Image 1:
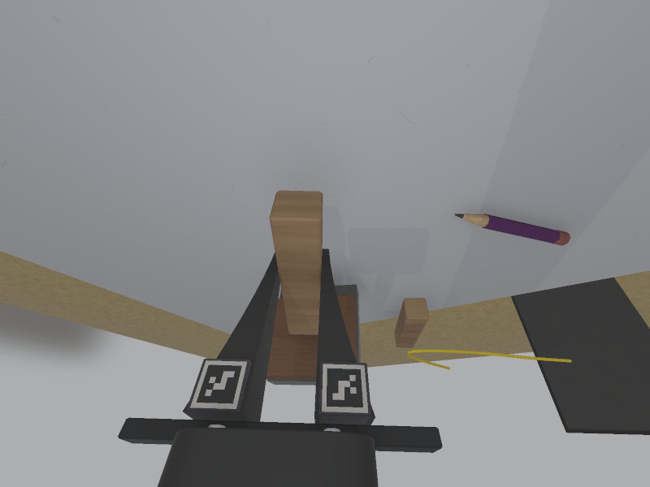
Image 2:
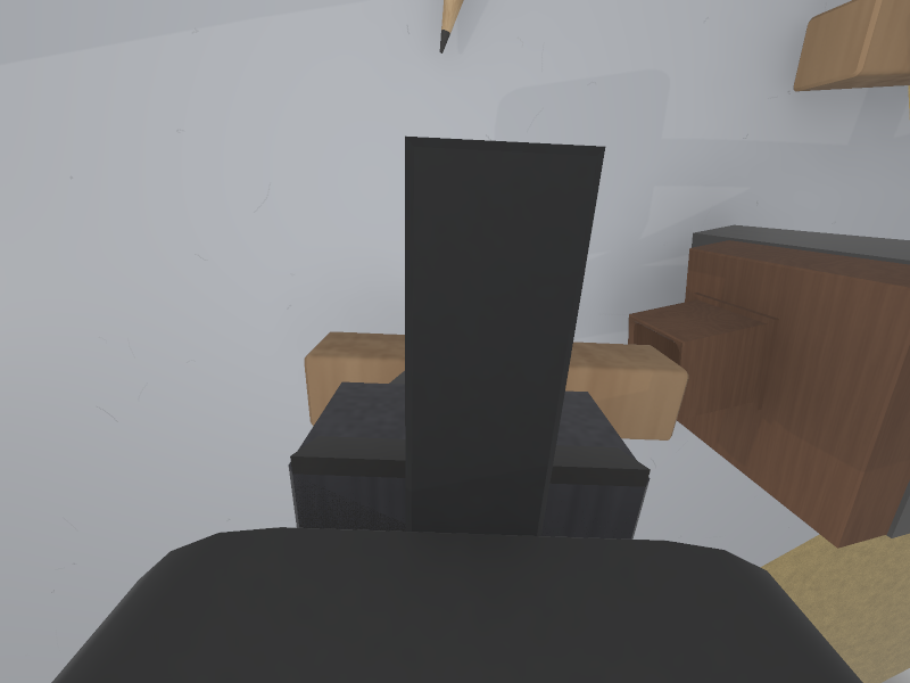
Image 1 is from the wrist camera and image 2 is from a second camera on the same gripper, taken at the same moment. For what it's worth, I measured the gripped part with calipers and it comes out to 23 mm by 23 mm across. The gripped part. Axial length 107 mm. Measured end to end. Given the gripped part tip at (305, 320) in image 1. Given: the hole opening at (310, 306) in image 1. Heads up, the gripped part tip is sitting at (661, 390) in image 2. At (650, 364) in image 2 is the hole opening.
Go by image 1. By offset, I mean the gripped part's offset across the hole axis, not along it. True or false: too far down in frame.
True
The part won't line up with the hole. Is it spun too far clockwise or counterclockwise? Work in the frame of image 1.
It's spun 2.1° too far counterclockwise.
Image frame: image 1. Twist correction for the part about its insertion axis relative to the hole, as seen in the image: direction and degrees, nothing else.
clockwise 2.1°
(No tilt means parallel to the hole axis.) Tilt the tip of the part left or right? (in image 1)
Right
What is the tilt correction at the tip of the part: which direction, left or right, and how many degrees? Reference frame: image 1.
Right, 12.0°
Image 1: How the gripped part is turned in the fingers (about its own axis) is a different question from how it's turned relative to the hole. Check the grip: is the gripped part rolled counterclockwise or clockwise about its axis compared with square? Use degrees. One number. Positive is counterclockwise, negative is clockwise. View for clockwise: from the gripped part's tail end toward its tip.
0.0
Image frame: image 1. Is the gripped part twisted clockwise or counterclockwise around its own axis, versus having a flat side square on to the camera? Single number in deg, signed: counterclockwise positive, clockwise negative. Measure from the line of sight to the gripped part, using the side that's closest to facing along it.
-8.0
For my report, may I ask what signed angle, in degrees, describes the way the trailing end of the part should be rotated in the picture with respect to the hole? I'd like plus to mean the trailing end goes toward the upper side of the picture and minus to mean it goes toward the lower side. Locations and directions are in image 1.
-8.5°
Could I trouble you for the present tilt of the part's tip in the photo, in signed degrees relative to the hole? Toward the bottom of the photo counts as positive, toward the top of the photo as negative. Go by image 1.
+8.5°
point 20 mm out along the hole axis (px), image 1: (304, 295)
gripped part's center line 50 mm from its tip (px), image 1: (302, 279)
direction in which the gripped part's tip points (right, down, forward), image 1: [-0.01, 0.71, 0.70]
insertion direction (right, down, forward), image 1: [0.20, 0.59, 0.78]
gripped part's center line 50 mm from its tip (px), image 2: (502, 384)
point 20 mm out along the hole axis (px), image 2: (596, 376)
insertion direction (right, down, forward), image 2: [0.98, -0.20, 0.08]
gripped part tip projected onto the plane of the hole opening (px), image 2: (679, 386)
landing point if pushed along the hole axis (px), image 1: (307, 323)
